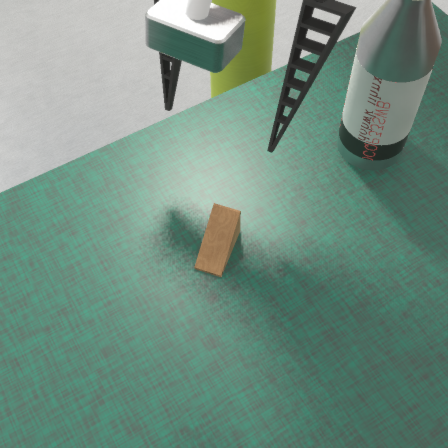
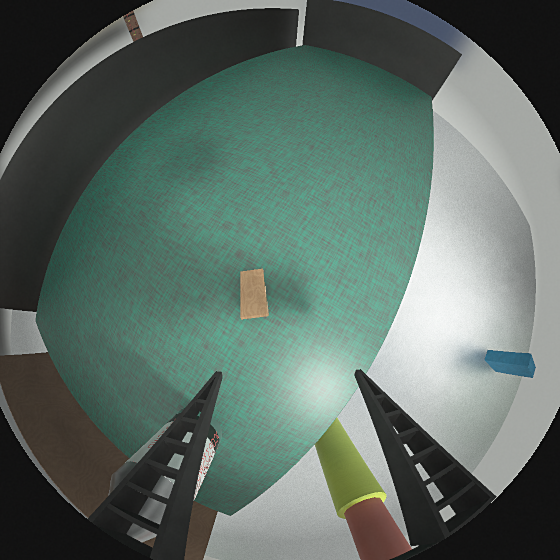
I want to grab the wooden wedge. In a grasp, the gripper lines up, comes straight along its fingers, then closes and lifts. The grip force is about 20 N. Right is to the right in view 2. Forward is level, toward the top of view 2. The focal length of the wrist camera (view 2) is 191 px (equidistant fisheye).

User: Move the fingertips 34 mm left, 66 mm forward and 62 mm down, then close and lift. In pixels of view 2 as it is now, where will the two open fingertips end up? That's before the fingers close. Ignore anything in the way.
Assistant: (207, 288) and (298, 289)

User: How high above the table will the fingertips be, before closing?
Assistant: 14 mm

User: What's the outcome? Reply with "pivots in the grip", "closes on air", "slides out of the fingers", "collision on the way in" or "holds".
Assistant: holds

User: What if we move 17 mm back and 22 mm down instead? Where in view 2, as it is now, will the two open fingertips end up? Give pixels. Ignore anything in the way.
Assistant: (230, 384) and (343, 383)

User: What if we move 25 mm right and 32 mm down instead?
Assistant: (261, 363) and (366, 358)

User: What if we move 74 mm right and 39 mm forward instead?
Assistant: (330, 319) and (429, 312)

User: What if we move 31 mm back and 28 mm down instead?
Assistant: (232, 396) and (340, 394)

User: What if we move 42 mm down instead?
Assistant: (234, 359) and (337, 359)

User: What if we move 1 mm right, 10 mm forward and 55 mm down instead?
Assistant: (238, 346) and (334, 346)

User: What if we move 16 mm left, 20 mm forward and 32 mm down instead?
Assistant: (213, 338) and (323, 340)

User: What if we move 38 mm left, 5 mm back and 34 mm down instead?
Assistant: (192, 363) and (297, 369)
